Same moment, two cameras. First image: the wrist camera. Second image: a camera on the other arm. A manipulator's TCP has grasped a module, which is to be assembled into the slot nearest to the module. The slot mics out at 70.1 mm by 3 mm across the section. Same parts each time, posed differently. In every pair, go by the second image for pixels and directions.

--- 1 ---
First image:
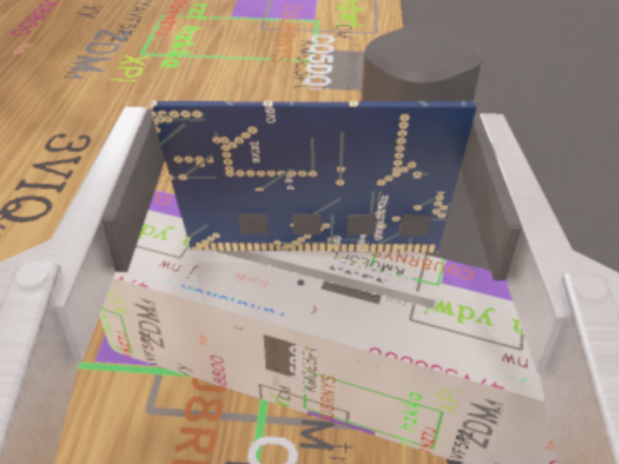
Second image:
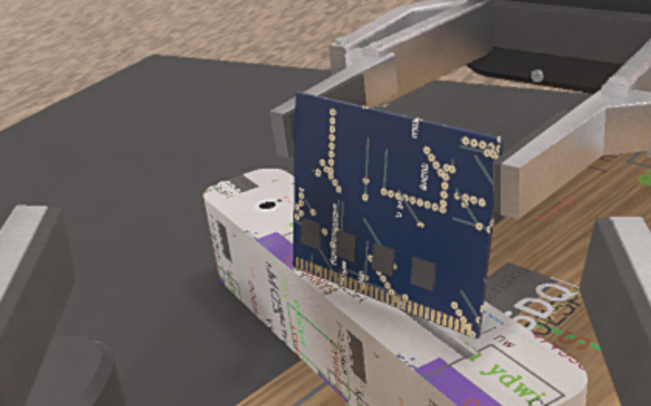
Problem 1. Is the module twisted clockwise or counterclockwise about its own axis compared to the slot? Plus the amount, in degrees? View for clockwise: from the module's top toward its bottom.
counterclockwise, 18 degrees
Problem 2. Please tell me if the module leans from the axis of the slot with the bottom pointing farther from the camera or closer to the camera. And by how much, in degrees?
closer, 8 degrees
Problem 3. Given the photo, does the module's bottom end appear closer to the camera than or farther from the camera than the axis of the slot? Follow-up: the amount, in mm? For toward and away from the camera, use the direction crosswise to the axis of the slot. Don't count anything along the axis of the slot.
closer, 3 mm
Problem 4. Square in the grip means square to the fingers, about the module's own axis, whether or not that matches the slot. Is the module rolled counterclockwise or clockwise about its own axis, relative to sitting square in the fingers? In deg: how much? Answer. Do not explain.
0 degrees

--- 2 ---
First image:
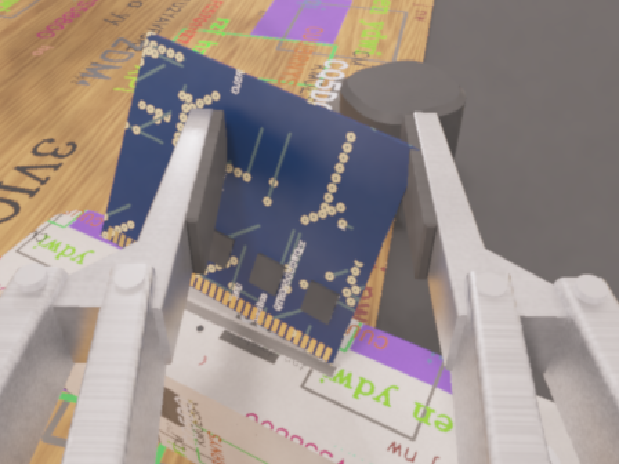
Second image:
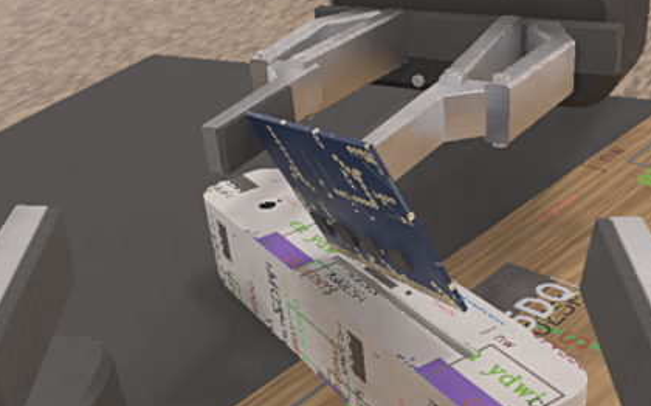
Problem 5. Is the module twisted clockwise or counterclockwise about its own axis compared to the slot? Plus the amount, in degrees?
counterclockwise, 2 degrees
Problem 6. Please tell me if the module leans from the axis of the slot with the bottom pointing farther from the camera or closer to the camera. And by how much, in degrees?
farther, 5 degrees
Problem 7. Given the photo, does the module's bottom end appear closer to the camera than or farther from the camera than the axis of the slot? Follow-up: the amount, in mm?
farther, 1 mm
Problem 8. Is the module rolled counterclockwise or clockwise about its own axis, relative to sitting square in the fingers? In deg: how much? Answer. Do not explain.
clockwise, 22 degrees

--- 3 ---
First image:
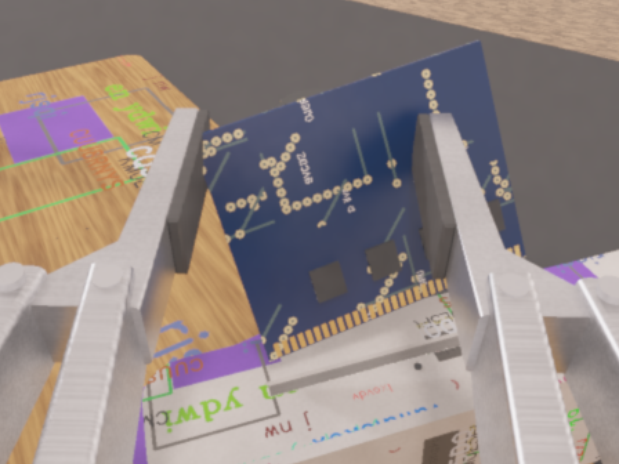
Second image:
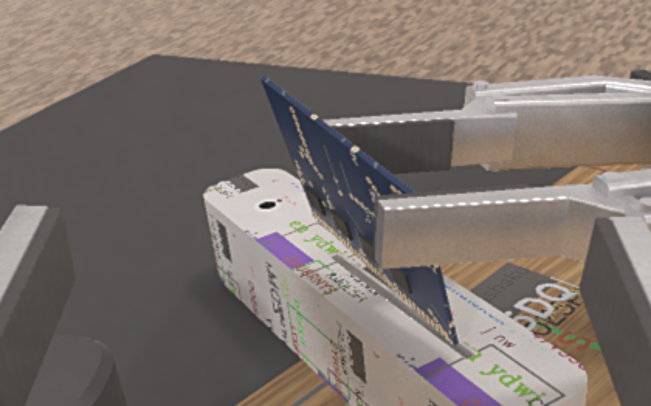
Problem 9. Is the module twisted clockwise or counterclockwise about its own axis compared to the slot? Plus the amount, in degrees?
0 degrees
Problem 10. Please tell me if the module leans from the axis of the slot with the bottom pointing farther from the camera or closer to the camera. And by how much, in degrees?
farther, 18 degrees
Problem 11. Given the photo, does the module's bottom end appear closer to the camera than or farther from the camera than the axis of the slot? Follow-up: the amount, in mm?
closer, 3 mm
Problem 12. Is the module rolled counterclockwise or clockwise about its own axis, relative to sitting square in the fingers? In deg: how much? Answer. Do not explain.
counterclockwise, 16 degrees
